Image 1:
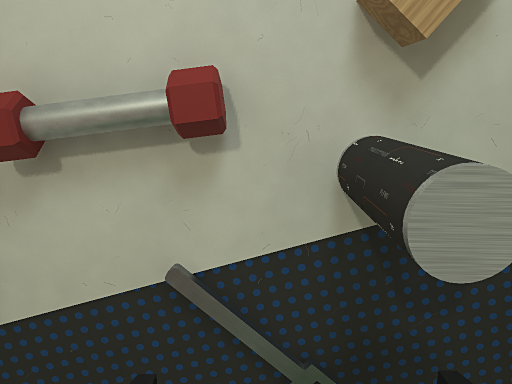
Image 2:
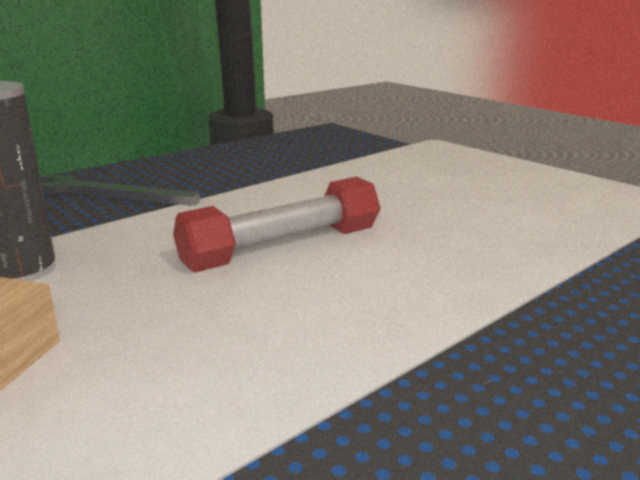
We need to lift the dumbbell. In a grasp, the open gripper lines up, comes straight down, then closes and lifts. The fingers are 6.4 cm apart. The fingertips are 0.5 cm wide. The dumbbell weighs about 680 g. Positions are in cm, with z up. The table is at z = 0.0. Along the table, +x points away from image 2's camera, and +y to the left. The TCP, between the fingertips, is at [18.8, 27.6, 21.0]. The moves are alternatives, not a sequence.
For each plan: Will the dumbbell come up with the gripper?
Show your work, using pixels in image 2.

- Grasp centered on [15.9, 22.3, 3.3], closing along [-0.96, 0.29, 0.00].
Open fingertips: [161, 234] and [202, 204]
Their height above the table: 3.3 cm
Way in: clear.
The fingers overlap it by 0.7 cm from their tips.
They meet a corner or a slope.
That's too steep for friction to hold.
Answer: No

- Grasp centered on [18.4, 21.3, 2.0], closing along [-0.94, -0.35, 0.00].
Open fingertips: [195, 210] and [211, 238]
Their height above the table: 2.0 cm
Way in: a finger hits the dumbbell at [214, 214].
Answer: No
